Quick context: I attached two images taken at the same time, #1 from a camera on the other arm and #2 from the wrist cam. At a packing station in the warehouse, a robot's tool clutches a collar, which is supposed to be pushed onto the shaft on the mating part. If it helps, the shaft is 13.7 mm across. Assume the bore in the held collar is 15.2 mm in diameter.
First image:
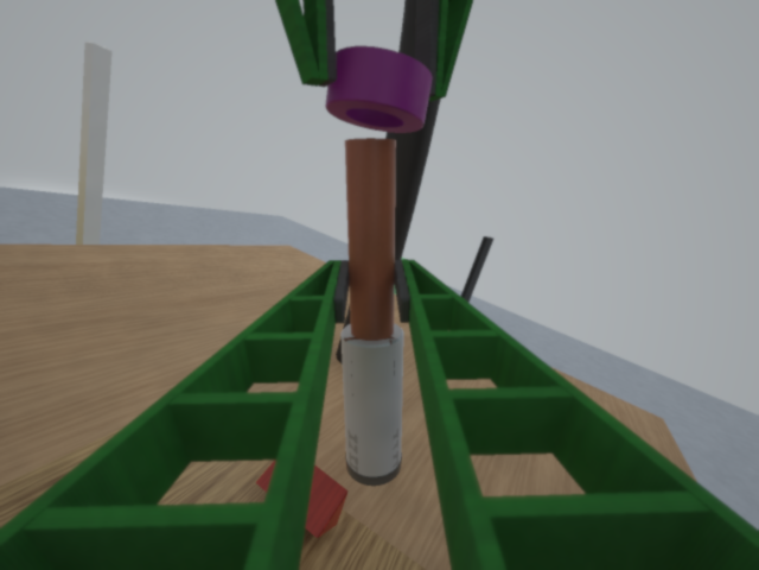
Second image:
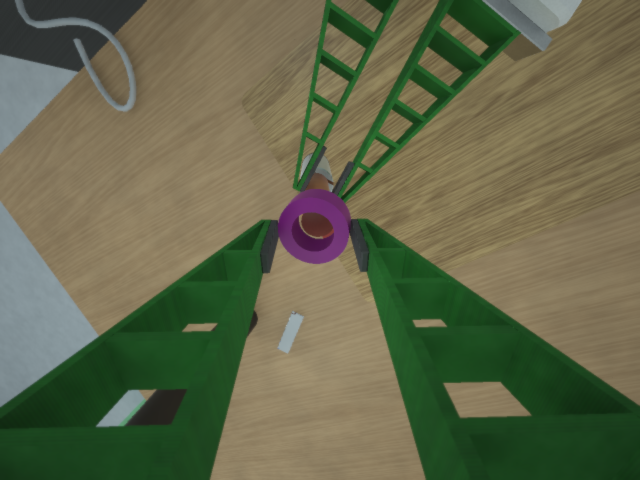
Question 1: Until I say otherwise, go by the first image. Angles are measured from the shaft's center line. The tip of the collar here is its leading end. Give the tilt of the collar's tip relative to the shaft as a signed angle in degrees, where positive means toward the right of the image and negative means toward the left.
-9.7°

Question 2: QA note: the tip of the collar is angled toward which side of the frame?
Left

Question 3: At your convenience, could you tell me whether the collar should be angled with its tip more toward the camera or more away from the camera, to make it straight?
Away

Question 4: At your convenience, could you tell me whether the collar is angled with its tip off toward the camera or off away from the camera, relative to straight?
Toward

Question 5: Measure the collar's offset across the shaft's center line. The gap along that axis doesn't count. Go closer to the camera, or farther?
Farther.

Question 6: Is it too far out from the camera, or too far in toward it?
Too far in toward the camera, 2.0 mm.

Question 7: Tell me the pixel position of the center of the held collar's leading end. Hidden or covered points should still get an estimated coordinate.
(374, 118)

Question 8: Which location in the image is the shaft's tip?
(370, 140)

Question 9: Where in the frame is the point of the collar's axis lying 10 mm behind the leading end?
(381, 76)

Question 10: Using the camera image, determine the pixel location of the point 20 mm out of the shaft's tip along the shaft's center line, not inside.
(369, 53)

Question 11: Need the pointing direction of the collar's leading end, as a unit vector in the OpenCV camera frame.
[-0.16, 0.96, 0.21]

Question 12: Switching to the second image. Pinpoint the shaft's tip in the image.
(318, 221)

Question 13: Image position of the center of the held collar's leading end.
(318, 220)

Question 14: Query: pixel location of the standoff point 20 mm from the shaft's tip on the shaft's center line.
(319, 244)

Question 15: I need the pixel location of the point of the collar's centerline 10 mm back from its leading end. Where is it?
(313, 231)

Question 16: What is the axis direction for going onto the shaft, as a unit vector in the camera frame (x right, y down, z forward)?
[-0.02, -0.44, 0.90]

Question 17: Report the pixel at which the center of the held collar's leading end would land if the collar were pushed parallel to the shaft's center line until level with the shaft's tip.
(317, 216)

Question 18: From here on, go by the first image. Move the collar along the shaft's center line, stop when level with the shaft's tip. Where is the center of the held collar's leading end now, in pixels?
(374, 140)

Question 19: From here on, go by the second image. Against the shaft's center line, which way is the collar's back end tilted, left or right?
Left
